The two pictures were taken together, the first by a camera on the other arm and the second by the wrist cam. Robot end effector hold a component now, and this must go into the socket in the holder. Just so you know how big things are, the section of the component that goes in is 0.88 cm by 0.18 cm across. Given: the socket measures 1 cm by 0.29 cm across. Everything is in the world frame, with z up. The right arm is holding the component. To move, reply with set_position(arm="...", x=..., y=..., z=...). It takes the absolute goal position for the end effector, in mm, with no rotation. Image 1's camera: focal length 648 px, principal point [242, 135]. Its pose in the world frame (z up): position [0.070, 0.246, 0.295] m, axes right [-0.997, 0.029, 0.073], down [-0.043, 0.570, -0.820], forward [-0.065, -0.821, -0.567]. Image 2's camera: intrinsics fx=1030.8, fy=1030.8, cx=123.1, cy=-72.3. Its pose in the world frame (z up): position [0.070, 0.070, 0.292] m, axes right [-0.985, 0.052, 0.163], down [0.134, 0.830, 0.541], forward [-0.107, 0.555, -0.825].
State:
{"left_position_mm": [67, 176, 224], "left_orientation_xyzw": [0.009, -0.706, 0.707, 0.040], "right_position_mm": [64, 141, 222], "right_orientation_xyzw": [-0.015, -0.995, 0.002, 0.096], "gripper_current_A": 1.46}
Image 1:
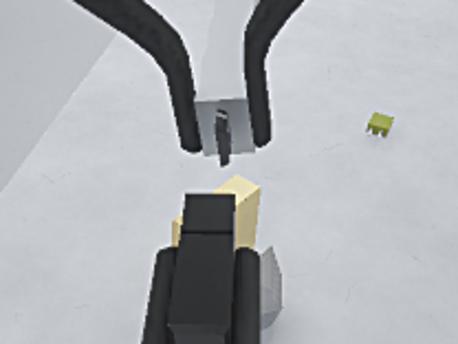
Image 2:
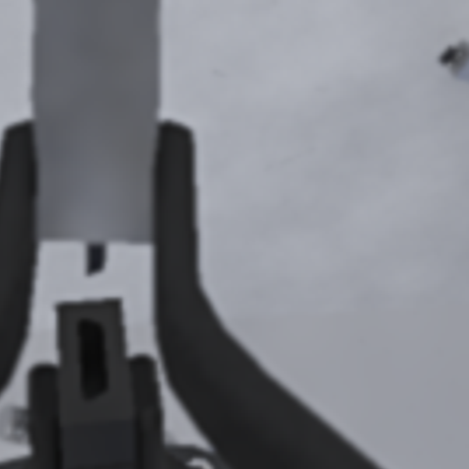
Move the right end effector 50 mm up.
set_position(arm="right", x=64, y=141, z=272)
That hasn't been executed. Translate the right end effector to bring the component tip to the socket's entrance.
set_position(arm="right", x=66, y=161, z=221)
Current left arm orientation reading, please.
[0.009, -0.706, 0.707, 0.040]
